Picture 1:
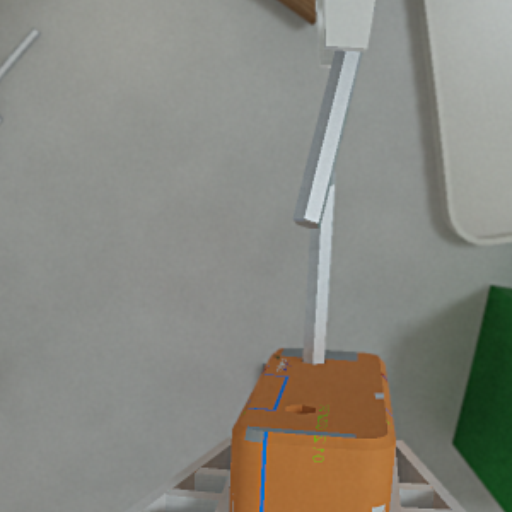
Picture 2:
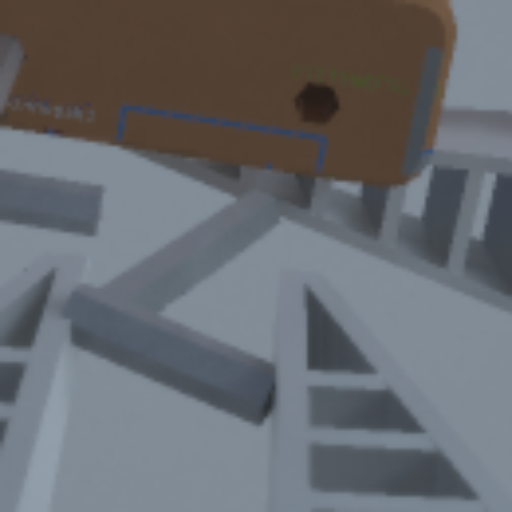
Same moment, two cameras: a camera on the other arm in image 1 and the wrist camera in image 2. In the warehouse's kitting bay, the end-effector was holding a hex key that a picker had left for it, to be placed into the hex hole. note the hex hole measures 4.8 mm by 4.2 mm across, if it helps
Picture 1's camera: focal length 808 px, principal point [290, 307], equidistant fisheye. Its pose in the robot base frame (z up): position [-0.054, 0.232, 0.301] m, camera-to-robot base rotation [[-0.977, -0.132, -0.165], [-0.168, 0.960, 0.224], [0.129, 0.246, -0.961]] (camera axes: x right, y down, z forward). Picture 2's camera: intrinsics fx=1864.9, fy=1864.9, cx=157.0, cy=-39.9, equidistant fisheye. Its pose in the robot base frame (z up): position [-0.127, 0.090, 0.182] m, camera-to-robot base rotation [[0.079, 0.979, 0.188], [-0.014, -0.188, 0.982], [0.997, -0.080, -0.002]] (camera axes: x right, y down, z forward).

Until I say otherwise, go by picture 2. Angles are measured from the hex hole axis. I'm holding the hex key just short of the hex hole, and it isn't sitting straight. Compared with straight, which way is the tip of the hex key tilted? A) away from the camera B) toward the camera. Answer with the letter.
A
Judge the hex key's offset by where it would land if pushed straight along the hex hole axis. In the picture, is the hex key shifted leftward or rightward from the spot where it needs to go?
It's shifted leftward.
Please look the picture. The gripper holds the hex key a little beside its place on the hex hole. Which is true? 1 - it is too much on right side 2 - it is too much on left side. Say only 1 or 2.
2
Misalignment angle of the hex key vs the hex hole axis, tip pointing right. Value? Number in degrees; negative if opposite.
16
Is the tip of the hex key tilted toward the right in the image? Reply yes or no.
yes
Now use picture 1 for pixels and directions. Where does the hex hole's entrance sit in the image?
[300, 409]
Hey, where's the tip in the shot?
[306, 224]
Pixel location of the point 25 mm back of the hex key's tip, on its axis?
[344, 69]
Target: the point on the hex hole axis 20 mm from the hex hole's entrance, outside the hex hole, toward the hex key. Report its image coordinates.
[308, 267]
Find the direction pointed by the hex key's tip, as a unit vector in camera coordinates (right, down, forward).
[-0.24, 0.96, -0.15]
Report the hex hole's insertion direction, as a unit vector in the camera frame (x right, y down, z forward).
[-0.05, 0.99, 0.15]
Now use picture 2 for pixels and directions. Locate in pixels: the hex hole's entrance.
[316, 103]
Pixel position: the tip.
[259, 212]
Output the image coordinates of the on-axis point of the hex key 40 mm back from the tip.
[86, 330]
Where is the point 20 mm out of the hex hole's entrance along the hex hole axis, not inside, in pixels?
[319, 184]
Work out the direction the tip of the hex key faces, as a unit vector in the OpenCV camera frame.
[0.34, -0.08, 0.94]
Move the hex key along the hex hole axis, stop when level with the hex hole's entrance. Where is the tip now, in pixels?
[264, 105]
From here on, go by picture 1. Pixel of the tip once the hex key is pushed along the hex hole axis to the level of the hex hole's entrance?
[296, 399]
